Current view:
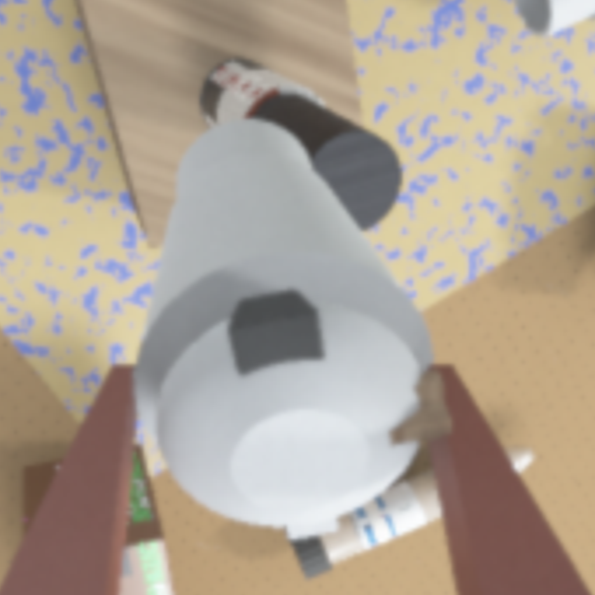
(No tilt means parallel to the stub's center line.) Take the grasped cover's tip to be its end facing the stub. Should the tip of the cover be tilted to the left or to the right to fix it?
The tip should be tilted to the left.
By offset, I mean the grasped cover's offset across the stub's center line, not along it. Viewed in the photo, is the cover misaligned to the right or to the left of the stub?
Left
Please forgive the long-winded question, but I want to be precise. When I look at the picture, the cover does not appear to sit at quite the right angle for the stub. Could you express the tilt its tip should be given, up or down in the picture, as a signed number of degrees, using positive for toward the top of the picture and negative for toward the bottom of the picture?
-10°
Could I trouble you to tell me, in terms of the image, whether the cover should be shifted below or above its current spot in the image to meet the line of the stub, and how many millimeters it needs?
Below, 1.9 mm
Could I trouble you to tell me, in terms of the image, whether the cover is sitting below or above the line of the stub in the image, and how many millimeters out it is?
Above, 1.9 mm
